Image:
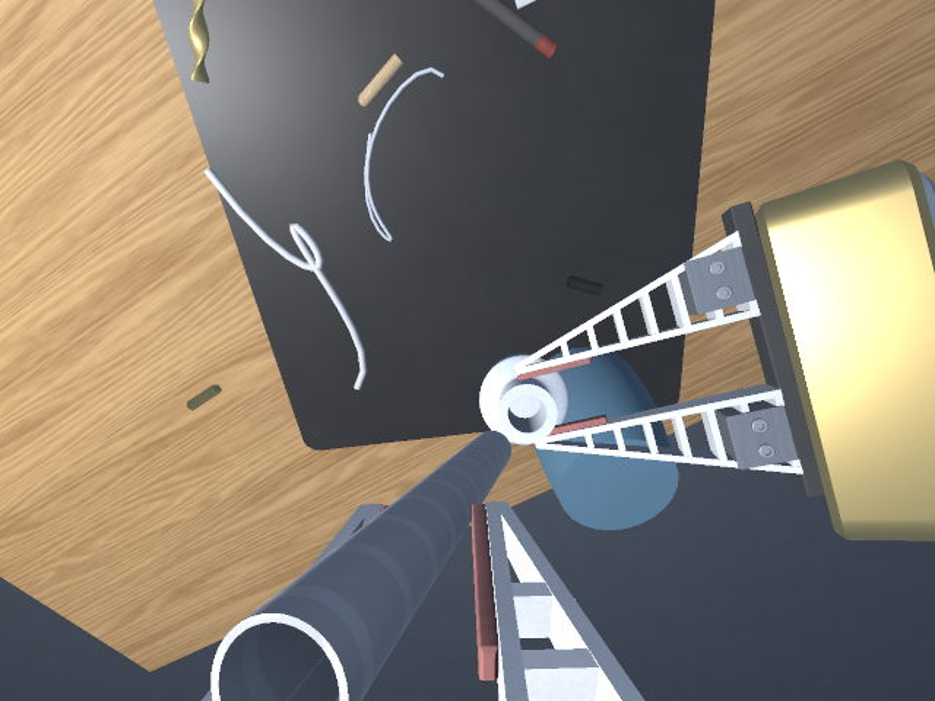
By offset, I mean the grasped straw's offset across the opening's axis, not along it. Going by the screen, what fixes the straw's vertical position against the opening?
Bring it higher

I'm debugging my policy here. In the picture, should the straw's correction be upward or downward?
Upward

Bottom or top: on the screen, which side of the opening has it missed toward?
bottom

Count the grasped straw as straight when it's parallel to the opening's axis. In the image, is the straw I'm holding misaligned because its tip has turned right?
Yes

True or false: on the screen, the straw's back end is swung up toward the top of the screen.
True

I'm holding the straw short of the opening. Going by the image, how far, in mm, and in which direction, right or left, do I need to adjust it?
10.4 mm, right

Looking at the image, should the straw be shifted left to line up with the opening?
No

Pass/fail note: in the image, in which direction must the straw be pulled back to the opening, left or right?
Right
